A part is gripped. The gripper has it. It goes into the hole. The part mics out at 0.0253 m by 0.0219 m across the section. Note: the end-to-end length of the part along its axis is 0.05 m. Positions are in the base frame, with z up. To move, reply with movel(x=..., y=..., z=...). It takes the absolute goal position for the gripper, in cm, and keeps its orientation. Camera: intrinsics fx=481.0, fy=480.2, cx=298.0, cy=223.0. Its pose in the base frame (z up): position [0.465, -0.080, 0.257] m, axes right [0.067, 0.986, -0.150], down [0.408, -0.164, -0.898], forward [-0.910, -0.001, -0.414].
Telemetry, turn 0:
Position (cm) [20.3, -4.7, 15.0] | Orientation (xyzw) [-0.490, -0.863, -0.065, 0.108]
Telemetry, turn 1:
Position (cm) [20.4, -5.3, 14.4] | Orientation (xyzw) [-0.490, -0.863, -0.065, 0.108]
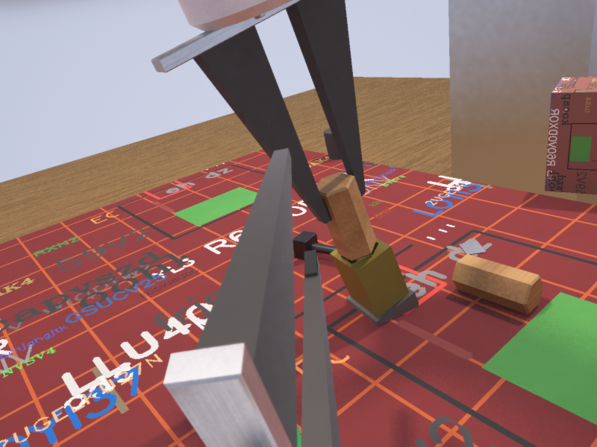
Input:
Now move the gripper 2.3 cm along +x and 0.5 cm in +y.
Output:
movel(x=22.7, y=-4.8, z=14.4)

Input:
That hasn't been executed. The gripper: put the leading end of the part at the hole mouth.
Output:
movel(x=20.3, y=-5.2, z=14.2)

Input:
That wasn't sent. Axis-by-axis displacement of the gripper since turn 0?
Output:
[0.1, -0.6, -0.6]
